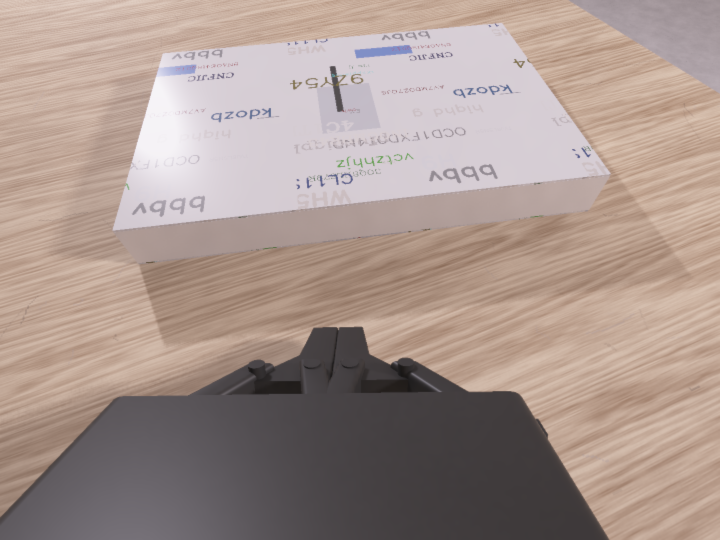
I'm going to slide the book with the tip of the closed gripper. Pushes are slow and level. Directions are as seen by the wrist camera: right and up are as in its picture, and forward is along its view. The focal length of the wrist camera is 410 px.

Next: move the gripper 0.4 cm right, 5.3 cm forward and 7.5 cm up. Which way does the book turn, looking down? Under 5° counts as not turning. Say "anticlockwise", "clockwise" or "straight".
straight
